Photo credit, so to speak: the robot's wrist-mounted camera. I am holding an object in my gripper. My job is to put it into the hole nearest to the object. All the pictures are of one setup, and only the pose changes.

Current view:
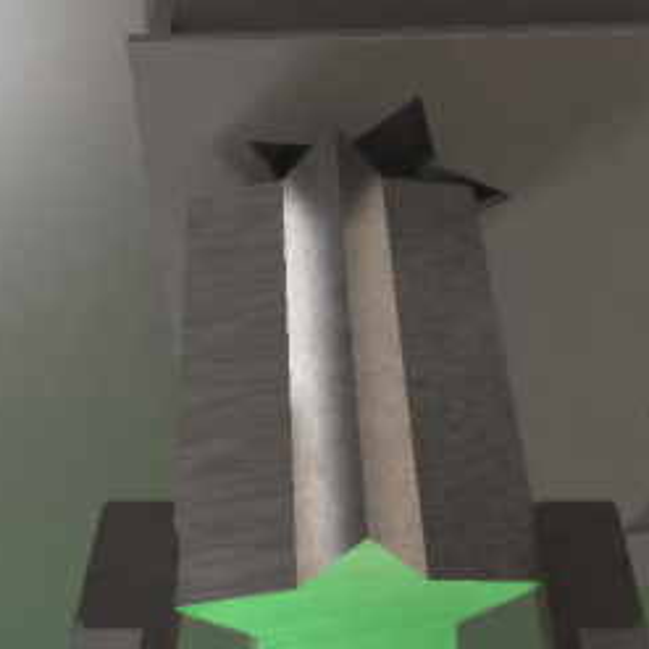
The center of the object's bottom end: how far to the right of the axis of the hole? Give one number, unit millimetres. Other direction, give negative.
-6.2
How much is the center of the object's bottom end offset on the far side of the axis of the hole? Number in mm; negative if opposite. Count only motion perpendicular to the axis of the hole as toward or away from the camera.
-0.9
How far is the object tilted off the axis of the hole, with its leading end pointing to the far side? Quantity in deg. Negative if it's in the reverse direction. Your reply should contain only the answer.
-6.3
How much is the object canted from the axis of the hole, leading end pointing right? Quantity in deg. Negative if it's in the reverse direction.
-1.7
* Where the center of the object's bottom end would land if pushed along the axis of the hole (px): (329, 199)
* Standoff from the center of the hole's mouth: 4.2 mm

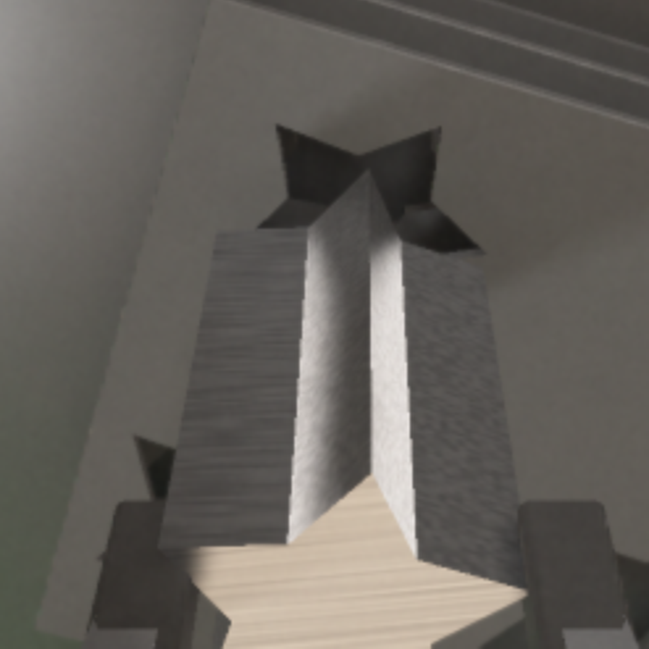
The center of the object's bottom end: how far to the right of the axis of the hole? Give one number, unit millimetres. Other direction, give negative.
-1.5
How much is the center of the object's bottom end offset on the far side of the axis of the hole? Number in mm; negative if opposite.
3.4
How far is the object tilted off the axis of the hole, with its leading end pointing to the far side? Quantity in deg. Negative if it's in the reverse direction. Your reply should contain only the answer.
0.3
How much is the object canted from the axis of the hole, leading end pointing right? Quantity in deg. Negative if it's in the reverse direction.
-2.8
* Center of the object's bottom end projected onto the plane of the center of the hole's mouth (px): (348, 234)
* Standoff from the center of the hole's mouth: 12.6 mm

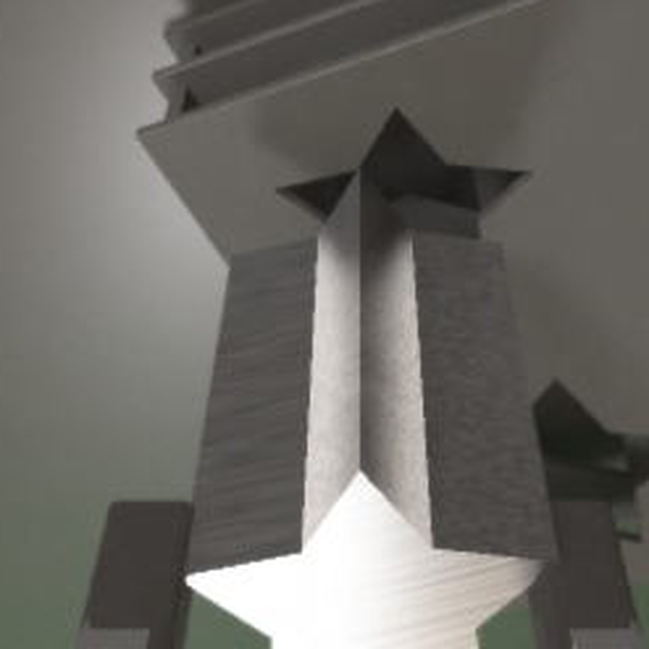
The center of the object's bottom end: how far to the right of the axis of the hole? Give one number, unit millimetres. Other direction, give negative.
-6.3
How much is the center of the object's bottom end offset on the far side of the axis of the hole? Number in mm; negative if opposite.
1.8
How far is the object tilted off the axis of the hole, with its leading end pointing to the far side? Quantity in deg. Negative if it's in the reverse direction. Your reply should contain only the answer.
7.8
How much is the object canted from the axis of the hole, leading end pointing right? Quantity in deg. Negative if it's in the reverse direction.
-0.8
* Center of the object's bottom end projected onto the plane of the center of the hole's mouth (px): (368, 220)
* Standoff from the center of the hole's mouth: 14.0 mm

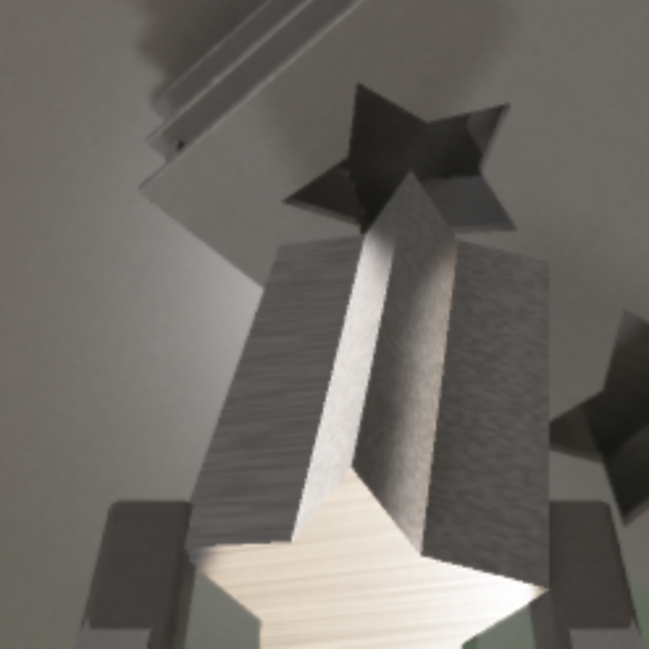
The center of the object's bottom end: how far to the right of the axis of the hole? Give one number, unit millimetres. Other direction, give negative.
-3.3
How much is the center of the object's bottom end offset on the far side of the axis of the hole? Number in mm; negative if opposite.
4.4
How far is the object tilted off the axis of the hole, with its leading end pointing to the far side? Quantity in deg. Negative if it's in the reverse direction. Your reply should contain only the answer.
3.1
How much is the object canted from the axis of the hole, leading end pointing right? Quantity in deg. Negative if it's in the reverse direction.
13.7
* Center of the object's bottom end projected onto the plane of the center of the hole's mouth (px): (396, 207)
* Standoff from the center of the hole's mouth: 21.3 mm

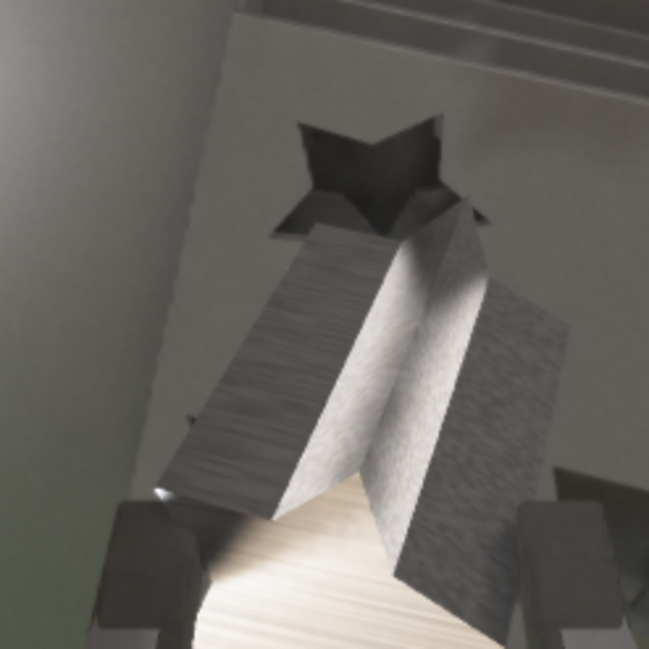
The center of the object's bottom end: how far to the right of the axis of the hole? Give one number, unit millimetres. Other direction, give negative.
7.7
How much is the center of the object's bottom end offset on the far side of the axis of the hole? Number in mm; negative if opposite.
-4.4
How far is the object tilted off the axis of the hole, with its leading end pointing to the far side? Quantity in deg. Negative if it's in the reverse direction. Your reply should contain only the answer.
4.3
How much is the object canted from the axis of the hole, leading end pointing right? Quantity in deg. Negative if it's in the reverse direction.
16.7
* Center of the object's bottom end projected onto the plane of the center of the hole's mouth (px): (417, 178)
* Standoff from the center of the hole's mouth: 35.2 mm

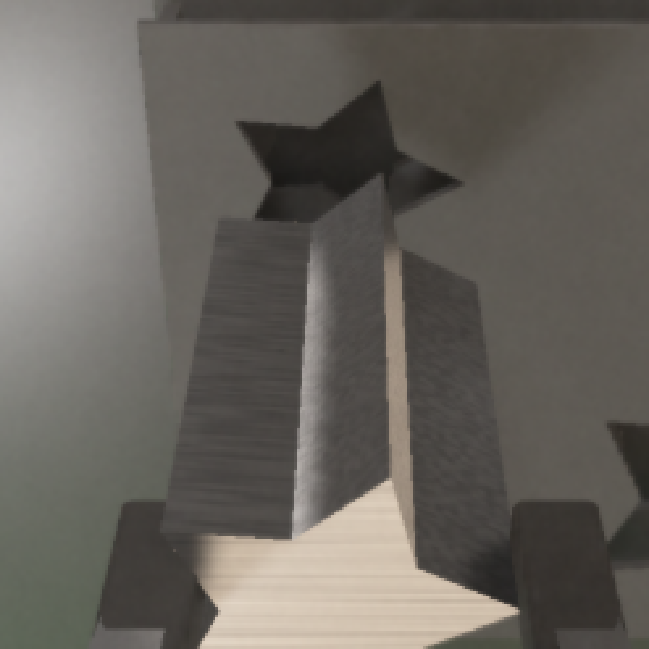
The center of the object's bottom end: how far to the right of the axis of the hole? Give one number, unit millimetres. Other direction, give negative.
0.0
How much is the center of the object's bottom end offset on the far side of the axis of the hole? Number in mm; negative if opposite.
0.0
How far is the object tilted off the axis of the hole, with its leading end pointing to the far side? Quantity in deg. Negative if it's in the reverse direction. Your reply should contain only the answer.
0.0
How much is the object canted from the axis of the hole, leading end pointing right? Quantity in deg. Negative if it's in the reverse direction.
0.0
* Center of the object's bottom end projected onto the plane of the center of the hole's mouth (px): (339, 183)
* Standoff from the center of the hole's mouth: 27.2 mm

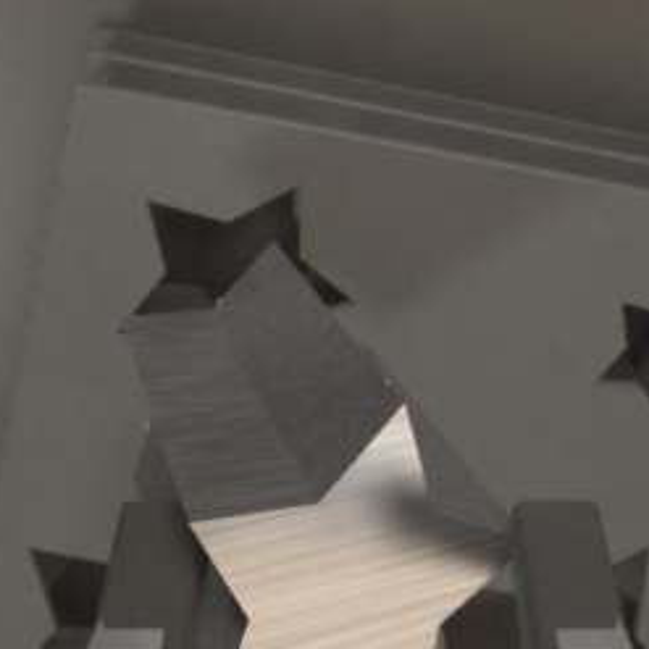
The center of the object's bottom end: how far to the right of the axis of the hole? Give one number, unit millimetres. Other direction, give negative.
0.5
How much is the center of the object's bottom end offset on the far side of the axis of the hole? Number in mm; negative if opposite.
2.5
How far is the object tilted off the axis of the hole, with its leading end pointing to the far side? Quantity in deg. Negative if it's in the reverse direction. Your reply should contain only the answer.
9.8
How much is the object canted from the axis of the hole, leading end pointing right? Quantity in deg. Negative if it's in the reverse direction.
-12.5
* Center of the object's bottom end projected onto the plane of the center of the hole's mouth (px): (237, 297)
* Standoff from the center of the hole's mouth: 22.2 mm

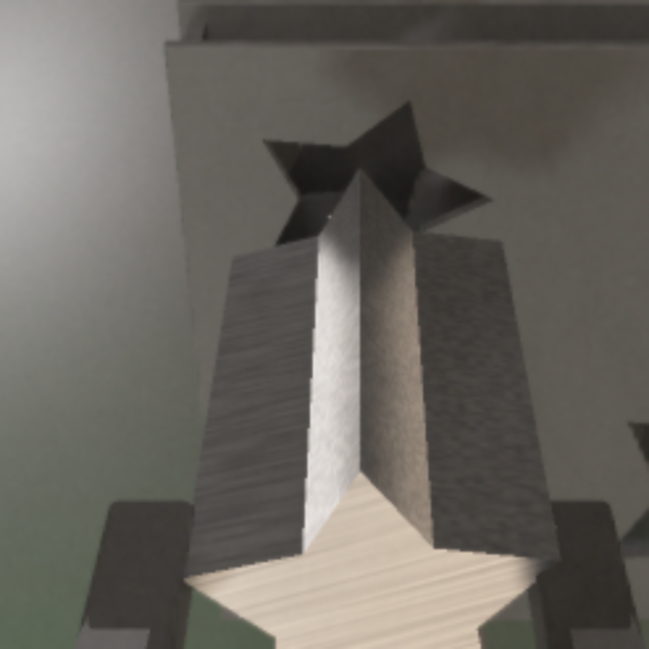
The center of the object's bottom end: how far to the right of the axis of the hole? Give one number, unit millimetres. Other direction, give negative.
0.1
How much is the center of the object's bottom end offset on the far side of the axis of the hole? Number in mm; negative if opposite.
-3.4
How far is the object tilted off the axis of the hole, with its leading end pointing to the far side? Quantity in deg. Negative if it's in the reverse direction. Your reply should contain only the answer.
3.6
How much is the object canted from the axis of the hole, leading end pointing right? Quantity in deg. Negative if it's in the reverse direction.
0.1
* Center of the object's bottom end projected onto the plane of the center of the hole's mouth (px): (368, 184)
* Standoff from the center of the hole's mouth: 24.7 mm
